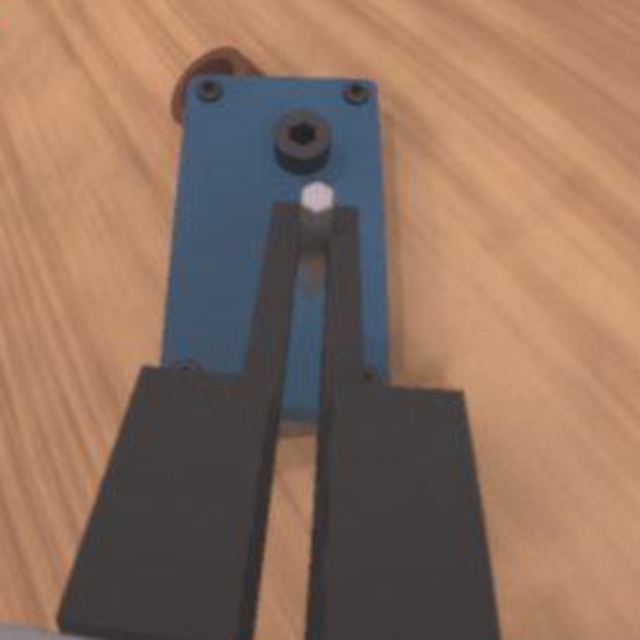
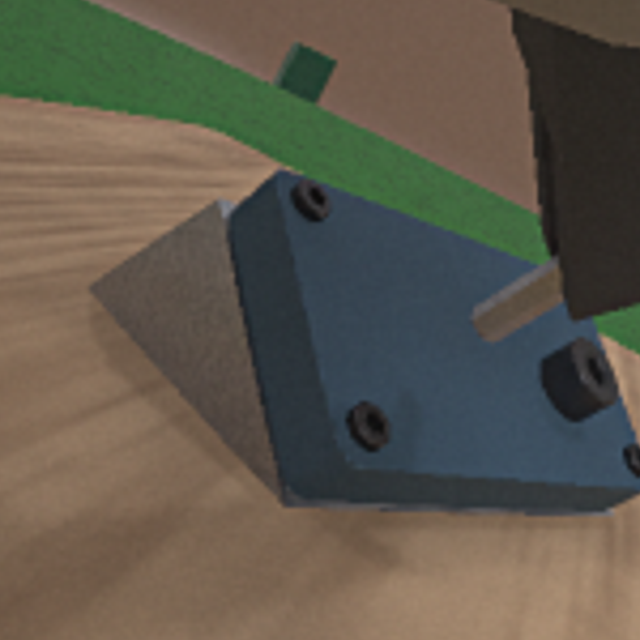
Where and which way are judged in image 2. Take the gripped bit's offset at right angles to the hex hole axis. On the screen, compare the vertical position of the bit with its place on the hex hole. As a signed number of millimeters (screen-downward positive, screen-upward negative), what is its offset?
-14.5 mm

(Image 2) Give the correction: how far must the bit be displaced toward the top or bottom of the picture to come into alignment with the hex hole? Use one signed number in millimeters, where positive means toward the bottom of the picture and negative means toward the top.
+14.5 mm

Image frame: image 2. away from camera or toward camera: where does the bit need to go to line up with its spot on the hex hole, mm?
away from camera, 36.0 mm

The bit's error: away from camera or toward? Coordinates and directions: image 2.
Toward the camera.

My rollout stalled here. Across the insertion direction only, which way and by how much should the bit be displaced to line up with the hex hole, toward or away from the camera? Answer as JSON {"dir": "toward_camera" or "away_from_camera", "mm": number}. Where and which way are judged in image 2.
{"dir": "away_from_camera", "mm": 36.0}
